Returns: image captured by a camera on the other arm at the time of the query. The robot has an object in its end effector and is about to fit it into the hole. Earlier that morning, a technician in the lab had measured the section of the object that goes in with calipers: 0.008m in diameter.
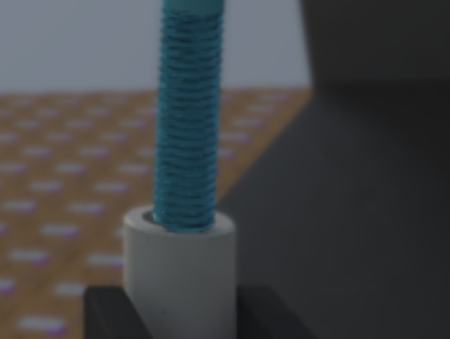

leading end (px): (183, 219)
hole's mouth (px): (178, 218)
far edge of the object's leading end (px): (183, 206)
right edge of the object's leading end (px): (214, 223)
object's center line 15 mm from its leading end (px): (188, 109)
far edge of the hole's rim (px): (178, 208)
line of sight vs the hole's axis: 75 degrees

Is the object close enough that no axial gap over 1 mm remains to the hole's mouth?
yes
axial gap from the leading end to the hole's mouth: 0.8 mm
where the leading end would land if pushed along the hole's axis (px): (183, 225)
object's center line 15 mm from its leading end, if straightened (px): (182, 102)

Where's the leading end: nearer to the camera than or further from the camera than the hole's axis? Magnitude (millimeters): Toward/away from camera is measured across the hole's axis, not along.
3.3 mm nearer

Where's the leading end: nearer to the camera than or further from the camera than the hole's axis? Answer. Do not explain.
nearer

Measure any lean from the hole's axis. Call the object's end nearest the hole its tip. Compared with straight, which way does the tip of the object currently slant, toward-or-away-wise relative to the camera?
Away from the camera

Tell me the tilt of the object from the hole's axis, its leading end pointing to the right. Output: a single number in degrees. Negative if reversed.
-3

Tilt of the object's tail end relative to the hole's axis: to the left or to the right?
right
